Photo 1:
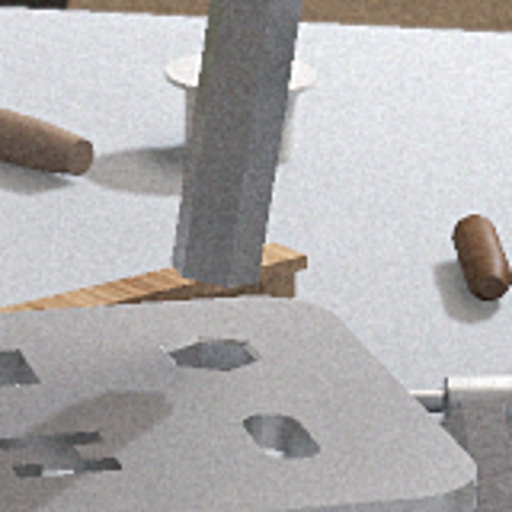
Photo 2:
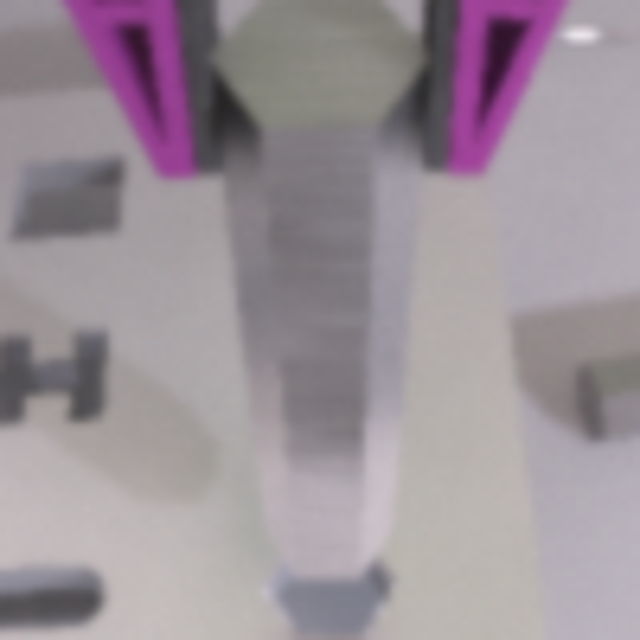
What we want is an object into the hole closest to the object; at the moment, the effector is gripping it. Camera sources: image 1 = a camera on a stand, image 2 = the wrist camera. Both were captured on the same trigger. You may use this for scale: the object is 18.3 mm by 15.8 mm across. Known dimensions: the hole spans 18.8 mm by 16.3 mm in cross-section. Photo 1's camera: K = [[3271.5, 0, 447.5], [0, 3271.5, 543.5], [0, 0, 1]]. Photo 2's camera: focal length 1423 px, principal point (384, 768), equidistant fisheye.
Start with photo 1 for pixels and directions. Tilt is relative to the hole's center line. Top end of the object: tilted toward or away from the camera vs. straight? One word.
away
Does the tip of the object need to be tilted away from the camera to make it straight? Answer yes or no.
yes
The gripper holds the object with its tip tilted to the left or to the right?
The tip is tilted to the left.
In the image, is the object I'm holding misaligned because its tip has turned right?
No
